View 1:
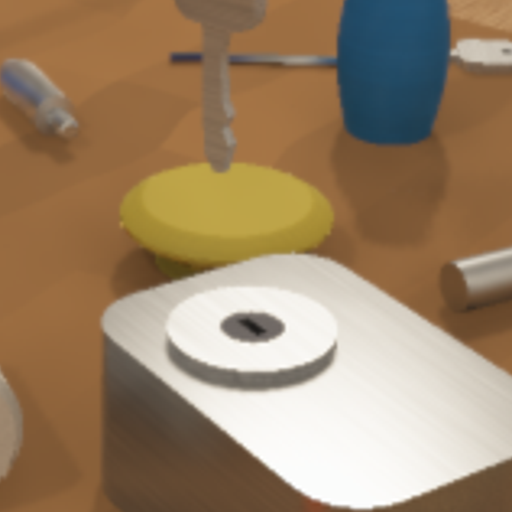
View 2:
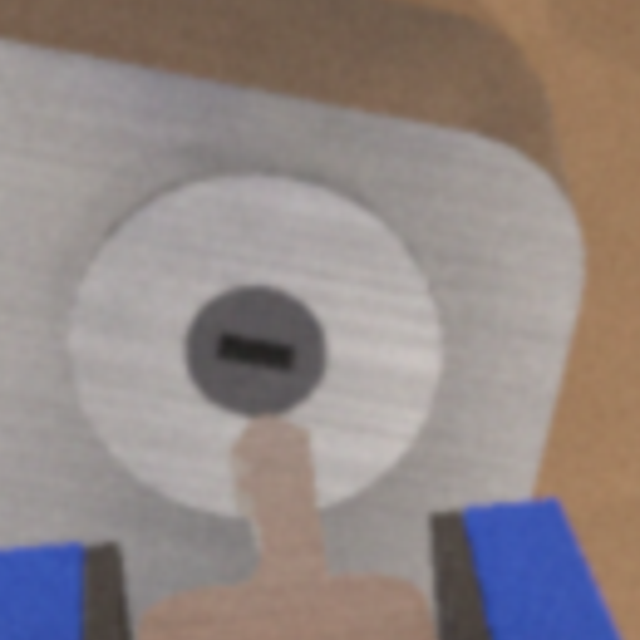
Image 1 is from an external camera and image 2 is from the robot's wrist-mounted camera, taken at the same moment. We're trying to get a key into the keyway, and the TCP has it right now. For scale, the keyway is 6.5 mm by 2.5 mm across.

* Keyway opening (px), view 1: [252, 326]
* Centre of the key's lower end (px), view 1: [221, 170]
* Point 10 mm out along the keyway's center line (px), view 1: [254, 278]
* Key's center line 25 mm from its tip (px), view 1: [219, 33]
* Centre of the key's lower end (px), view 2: [265, 430]
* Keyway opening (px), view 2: [256, 352]
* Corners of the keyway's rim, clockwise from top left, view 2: [220, 331], [296, 346], [291, 372], [215, 358]
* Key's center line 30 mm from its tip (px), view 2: [284, 626]
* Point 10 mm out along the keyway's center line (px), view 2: [253, 400]
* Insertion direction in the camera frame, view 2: [-0.07, -0.48, 0.88]
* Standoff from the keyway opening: 33 mm
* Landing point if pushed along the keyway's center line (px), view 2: [272, 263]
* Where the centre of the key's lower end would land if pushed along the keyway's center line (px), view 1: [215, 338]
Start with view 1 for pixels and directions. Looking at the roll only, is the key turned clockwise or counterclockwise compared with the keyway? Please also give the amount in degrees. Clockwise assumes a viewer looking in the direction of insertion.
Counterclockwise, 15°
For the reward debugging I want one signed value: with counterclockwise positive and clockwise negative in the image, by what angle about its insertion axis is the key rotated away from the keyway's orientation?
15°
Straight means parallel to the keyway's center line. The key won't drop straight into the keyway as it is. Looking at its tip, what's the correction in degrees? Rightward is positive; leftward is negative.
-2°
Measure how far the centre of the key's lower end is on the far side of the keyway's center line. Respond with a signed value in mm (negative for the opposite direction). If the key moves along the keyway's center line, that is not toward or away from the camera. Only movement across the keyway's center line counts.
-5
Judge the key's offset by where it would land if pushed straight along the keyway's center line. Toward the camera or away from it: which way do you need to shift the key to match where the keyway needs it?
Away
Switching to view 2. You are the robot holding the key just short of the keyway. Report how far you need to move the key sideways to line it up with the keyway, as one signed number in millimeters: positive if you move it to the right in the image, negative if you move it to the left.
-1 mm
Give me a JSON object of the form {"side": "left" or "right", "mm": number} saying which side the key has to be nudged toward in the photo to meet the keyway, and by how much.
{"side": "left", "mm": 1}
